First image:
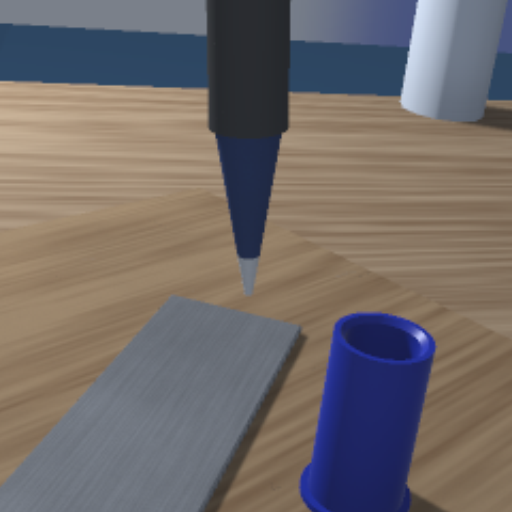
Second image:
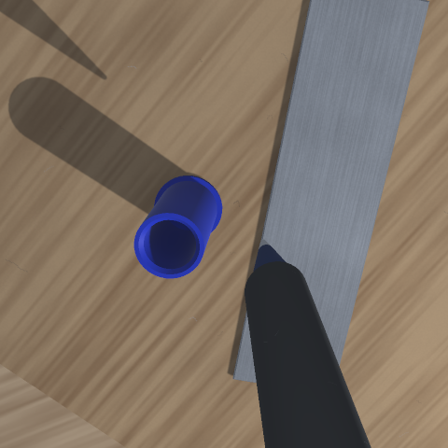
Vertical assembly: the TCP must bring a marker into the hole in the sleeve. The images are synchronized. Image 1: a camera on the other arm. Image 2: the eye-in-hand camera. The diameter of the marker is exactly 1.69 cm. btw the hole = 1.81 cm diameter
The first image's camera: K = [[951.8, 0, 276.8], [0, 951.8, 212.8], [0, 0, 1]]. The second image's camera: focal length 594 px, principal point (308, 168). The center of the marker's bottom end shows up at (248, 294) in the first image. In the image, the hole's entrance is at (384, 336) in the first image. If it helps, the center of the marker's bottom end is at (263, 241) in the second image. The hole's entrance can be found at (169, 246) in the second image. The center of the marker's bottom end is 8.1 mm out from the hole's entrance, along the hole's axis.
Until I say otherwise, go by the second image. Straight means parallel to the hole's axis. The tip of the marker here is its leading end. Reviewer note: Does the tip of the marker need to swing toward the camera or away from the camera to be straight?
The tip needs to swing 3° toward the camera.

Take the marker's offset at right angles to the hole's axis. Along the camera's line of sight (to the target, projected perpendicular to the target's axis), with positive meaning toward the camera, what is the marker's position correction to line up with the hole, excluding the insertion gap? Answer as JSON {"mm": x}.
{"mm": -13.8}

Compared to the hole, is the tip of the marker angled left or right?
Left.

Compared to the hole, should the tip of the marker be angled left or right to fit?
Right.
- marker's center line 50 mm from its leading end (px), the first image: (248, 77)
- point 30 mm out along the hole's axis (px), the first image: (407, 218)
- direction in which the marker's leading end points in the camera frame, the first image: [-0.01, 0.93, 0.37]
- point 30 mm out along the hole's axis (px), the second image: (150, 282)
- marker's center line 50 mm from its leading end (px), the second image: (280, 308)
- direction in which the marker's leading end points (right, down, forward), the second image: [-0.16, -0.22, 0.96]
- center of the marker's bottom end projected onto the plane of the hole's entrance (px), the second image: (263, 233)
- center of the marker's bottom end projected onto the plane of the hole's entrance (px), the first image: (244, 325)
